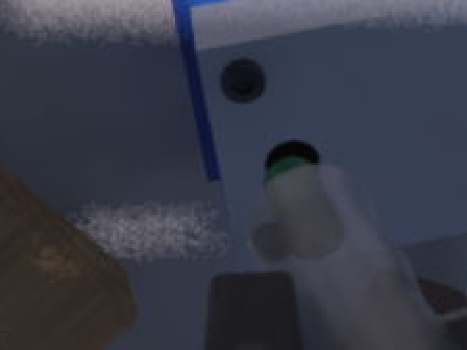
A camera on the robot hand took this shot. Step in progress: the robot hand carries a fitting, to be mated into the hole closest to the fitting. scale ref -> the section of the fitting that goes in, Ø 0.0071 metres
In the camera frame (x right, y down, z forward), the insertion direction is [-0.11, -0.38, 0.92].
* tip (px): (289, 181)
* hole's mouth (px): (292, 164)
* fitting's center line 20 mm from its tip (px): (334, 274)
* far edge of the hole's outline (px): (298, 187)
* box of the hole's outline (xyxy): [264, 139, 320, 188]
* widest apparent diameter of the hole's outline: 56 px
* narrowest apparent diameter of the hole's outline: 48 px
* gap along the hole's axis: 18 mm
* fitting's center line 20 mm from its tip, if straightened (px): (313, 276)
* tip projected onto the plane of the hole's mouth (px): (271, 112)
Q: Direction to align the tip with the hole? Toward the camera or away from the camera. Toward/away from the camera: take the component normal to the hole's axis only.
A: away
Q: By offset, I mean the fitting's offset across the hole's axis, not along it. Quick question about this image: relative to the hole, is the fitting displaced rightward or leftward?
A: It's displaced leftward.
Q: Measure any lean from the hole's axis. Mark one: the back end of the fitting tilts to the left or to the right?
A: right
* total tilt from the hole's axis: 6°
